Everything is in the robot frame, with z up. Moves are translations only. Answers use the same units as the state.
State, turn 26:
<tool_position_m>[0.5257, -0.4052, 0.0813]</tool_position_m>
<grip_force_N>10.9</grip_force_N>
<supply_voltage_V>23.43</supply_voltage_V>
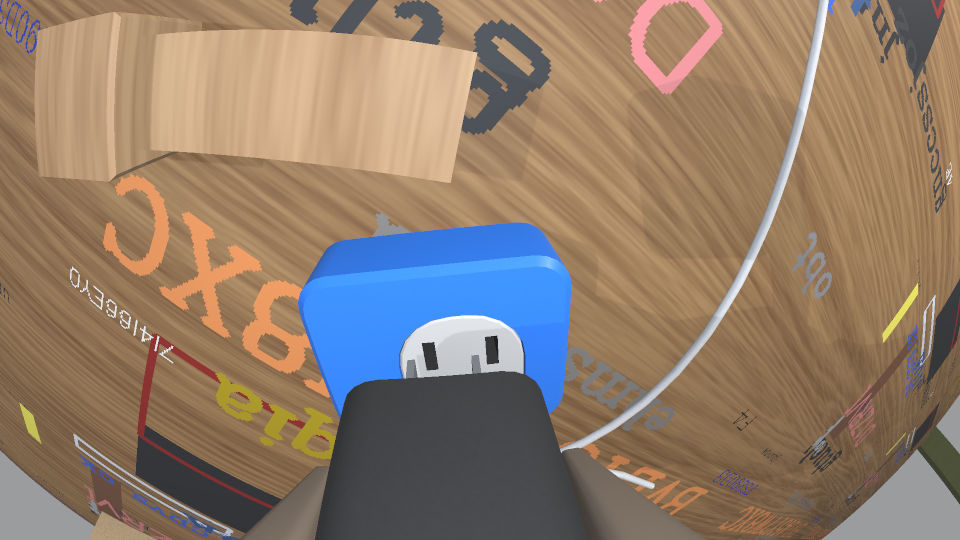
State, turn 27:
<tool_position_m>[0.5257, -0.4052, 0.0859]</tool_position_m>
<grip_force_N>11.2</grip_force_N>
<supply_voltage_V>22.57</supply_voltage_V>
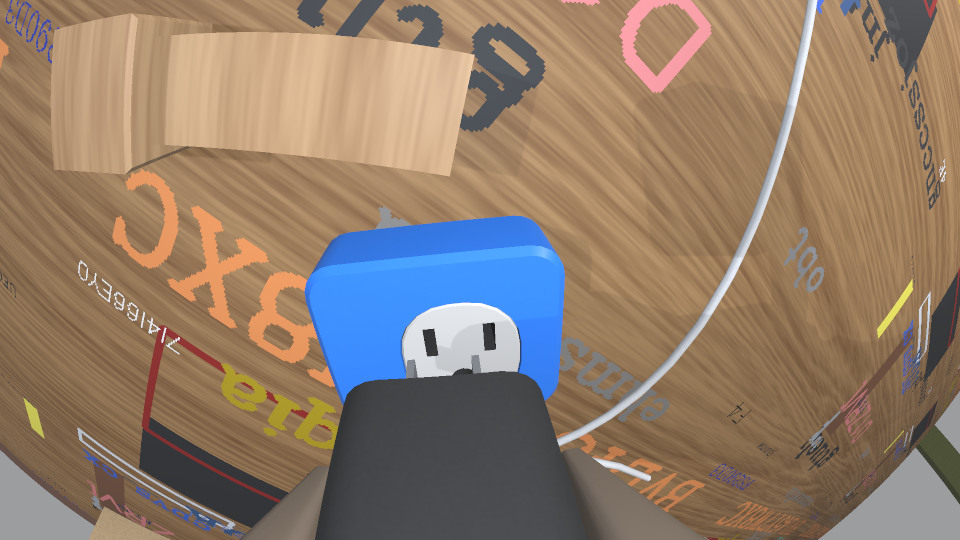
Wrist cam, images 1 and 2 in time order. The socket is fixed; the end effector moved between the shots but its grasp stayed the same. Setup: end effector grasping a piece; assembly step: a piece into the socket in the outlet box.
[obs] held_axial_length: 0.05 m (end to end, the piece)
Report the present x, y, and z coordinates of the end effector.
[0.5257, -0.4052, 0.0859]
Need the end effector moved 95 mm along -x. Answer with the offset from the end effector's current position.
[-0.0950, 0.0000, 0.0000]
